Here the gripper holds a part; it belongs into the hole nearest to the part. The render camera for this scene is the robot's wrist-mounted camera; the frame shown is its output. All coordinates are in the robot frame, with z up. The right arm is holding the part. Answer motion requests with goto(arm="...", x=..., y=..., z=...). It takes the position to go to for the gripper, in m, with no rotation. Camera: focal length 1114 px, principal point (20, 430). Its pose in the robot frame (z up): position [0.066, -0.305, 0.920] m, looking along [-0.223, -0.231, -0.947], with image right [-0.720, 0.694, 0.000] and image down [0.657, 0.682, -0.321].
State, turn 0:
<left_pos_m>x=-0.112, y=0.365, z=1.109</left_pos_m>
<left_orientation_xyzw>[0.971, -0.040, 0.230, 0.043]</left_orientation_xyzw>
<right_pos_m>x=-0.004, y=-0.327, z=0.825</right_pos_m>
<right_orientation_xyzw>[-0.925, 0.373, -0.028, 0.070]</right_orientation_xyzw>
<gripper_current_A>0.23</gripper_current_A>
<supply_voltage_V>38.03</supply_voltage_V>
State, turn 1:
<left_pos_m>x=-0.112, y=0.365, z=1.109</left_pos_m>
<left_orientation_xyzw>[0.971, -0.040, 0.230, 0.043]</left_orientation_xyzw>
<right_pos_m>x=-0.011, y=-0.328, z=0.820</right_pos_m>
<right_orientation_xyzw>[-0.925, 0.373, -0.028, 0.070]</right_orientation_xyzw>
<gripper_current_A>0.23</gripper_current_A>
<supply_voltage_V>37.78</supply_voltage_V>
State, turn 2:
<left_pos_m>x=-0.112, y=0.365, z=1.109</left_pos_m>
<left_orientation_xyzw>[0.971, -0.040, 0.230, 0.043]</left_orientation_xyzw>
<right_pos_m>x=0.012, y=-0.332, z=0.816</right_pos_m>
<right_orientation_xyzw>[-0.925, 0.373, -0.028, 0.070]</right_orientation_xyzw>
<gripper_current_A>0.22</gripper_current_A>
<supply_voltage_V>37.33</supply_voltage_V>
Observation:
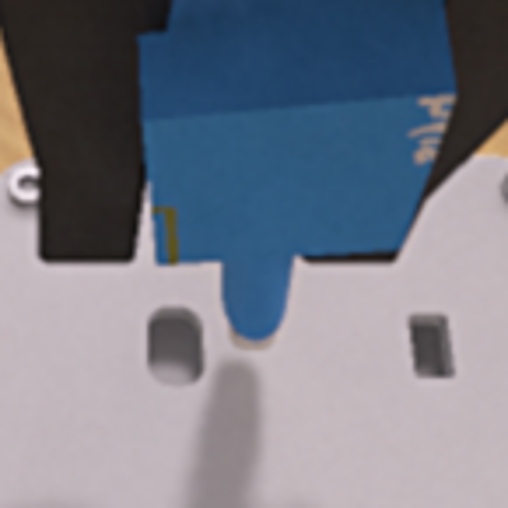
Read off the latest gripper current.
0.22 A
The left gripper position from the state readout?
x=-0.112, y=0.365, z=1.109
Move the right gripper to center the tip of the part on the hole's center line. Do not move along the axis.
goto(arm="right", x=0.019, y=-0.337, z=0.816)
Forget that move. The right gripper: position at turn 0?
x=-0.004, y=-0.327, z=0.825
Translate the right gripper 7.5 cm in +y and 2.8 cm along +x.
goto(arm="right", x=0.040, y=-0.257, z=0.816)
